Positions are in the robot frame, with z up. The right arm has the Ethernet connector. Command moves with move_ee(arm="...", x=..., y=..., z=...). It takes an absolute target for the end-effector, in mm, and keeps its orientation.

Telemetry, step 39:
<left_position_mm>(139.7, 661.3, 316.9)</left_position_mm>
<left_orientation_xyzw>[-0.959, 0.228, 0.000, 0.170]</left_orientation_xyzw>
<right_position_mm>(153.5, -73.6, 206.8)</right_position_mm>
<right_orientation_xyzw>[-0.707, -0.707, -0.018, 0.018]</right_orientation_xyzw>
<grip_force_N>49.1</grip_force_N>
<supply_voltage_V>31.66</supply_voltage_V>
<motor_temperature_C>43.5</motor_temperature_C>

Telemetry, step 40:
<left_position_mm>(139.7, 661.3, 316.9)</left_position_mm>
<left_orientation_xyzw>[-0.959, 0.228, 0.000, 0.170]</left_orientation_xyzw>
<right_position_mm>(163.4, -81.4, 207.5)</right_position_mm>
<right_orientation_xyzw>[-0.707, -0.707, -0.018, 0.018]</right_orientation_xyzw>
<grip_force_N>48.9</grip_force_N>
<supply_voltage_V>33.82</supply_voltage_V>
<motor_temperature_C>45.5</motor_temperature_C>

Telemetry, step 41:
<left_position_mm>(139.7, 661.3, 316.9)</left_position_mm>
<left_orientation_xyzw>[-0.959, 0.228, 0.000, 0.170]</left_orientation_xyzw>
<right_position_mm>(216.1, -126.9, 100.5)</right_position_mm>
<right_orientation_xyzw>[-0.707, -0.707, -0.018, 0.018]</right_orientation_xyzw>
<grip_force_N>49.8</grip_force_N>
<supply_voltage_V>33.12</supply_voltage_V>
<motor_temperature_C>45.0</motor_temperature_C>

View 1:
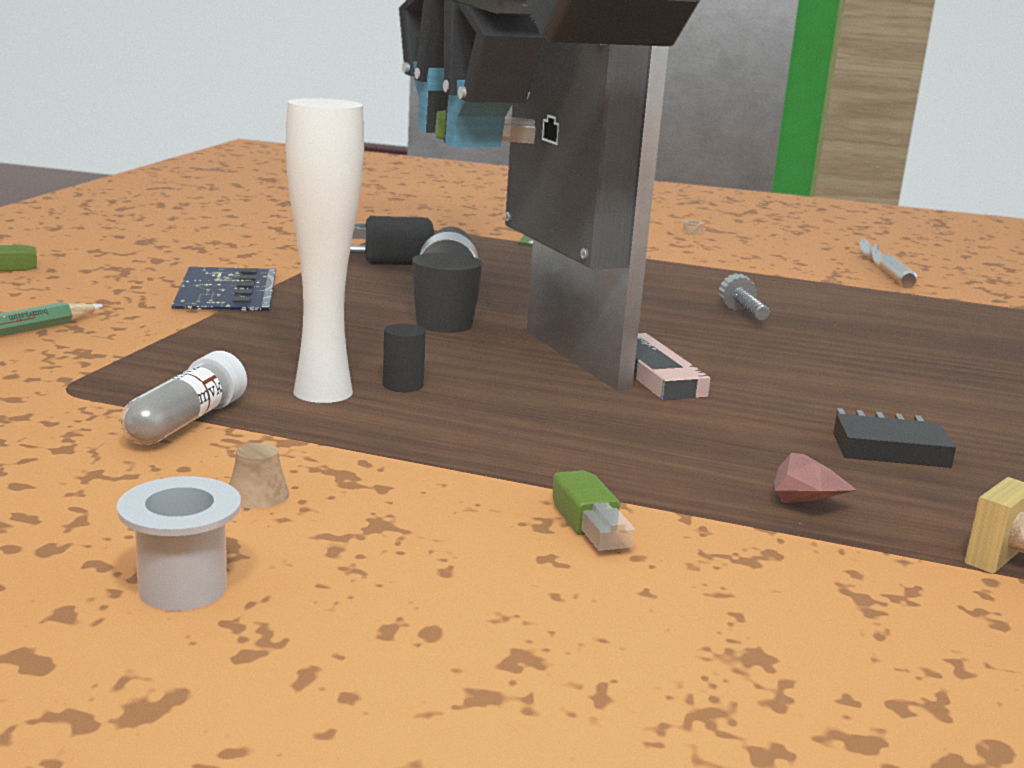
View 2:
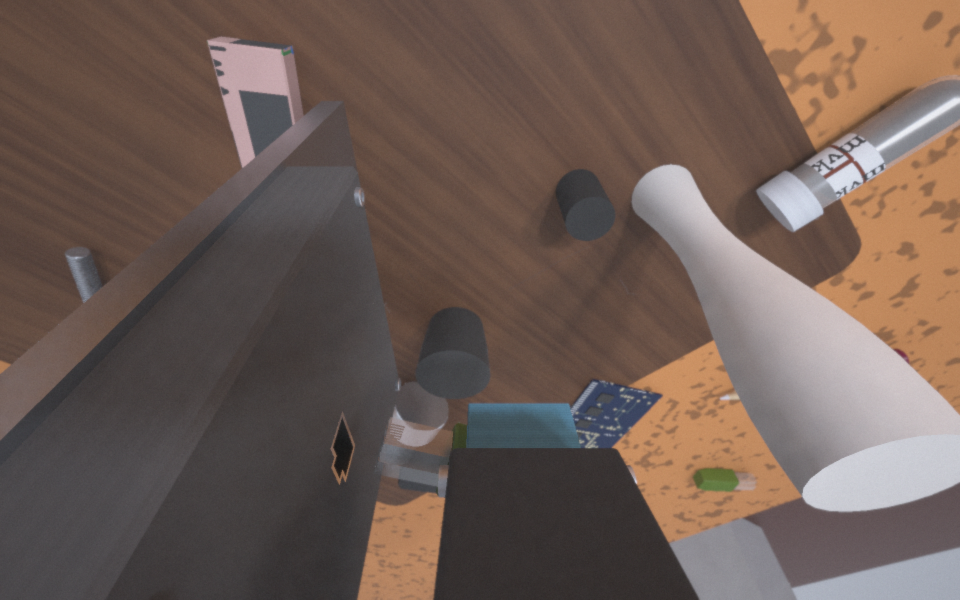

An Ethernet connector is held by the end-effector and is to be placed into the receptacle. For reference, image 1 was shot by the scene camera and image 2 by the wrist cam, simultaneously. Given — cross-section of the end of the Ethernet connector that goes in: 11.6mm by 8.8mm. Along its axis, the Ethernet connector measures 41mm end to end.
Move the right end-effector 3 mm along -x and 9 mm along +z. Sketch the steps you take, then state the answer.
Now at (216.1, -126.9, 100.5)
Move by (-3.0, 0.0, 9.0)
x: 216.1 - 3.0 = 213.1
y: -126.9 + 0.0 = -126.9
z: 100.5 + 9.0 = 109.5
Answer: move_ee(arm="right", x=213.1, y=-126.9, z=109.5)
